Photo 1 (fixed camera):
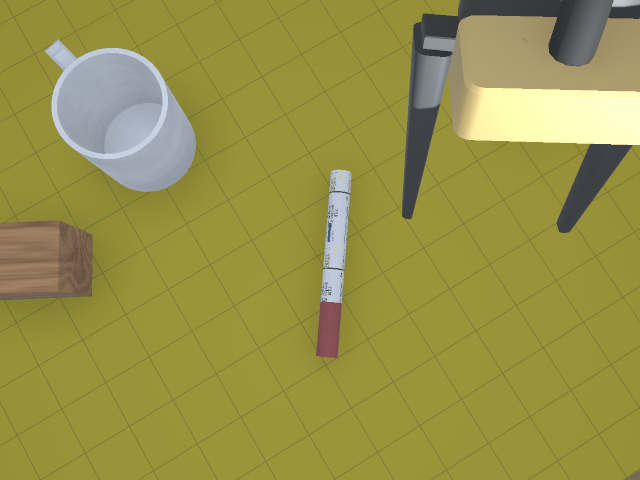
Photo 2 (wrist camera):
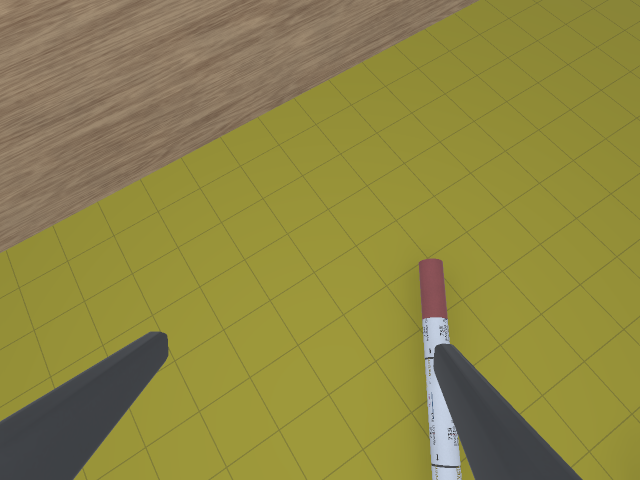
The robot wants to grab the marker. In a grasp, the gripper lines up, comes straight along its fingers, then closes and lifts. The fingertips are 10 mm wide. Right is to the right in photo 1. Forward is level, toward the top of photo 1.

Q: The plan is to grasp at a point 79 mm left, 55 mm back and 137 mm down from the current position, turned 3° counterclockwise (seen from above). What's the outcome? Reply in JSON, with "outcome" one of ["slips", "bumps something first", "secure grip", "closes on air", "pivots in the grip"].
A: {"outcome": "slips"}
